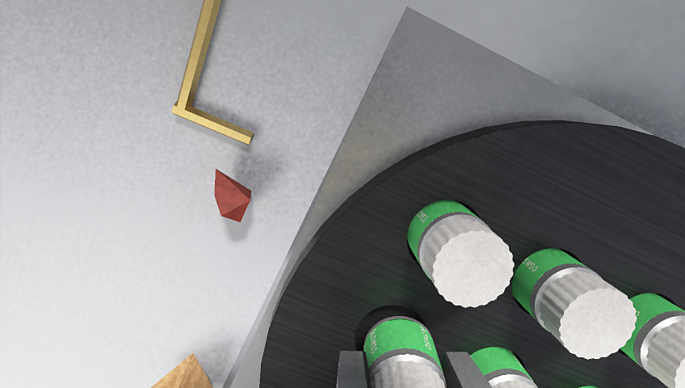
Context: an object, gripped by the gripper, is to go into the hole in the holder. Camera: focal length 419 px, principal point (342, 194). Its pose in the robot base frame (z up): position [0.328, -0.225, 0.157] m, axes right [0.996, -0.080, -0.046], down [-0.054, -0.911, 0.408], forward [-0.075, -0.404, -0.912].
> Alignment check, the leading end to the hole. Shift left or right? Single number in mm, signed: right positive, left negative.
-2
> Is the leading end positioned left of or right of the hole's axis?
Right
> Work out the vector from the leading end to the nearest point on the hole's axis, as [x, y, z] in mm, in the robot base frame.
[-2.1, 0.6, 0.1]
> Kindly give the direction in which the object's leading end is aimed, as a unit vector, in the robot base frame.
[-0.03, -0.18, -0.98]
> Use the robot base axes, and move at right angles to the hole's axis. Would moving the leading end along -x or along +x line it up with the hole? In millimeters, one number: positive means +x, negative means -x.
-2
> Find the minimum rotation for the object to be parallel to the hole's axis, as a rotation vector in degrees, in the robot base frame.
[0, 4, -1]
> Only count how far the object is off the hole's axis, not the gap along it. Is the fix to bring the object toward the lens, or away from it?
Toward the lens, 1 mm.
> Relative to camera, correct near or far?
Near
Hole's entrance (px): (390, 338)
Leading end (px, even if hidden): (398, 344)
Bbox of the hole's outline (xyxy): [354, 305, 427, 371]
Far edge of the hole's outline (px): (399, 369)
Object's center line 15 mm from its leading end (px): (402, 370)
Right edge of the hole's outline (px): (426, 328)
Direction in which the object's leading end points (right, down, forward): [0.03, -0.23, 0.97]
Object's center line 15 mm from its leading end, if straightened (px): (405, 369)
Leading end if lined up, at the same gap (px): (392, 343)
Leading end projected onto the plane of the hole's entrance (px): (396, 339)
